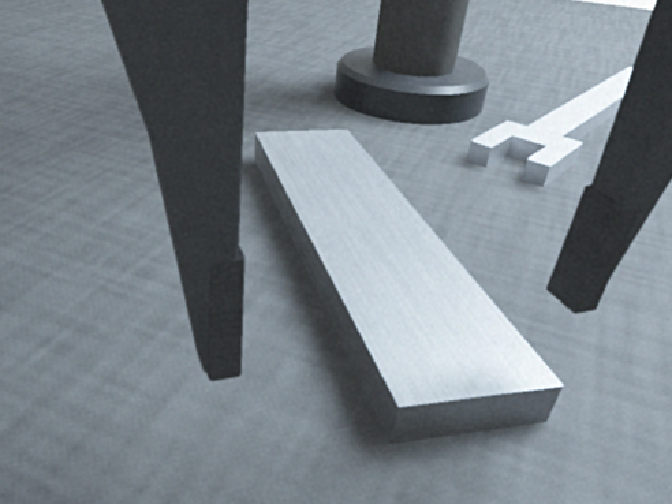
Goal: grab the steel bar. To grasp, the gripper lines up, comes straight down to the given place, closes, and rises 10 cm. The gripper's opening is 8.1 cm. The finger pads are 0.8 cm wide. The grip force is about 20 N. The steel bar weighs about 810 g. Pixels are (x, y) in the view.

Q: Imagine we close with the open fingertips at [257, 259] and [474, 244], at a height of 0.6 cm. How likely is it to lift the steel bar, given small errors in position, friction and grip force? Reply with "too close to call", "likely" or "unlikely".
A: likely
